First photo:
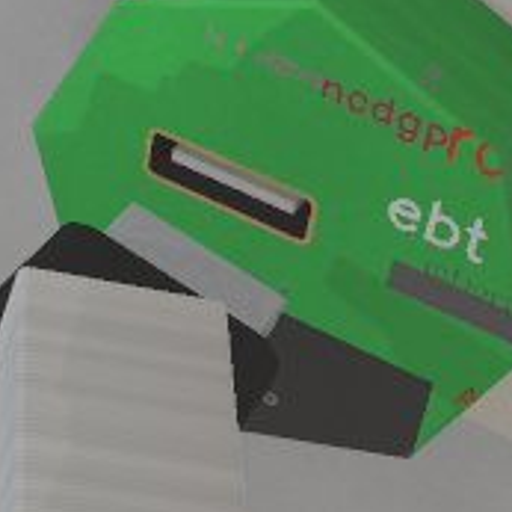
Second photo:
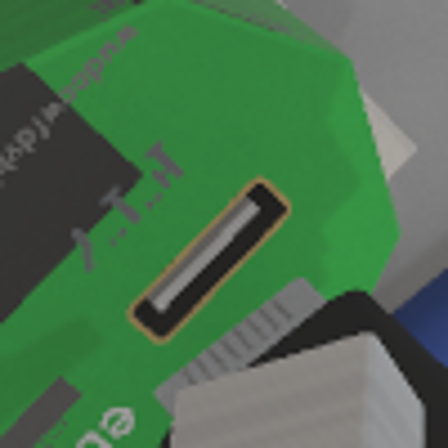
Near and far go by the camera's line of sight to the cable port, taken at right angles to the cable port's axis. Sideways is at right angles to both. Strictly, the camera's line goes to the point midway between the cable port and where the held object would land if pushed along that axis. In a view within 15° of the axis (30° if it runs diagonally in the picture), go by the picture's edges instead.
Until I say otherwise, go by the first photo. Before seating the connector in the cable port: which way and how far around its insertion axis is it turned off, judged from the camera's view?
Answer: clockwise 10°
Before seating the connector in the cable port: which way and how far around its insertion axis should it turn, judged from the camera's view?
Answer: counterclockwise 10°
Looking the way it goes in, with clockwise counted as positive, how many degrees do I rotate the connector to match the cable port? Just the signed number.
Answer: -10
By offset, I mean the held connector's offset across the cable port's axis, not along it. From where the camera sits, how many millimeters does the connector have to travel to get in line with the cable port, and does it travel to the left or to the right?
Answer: 2.9 mm, to the left
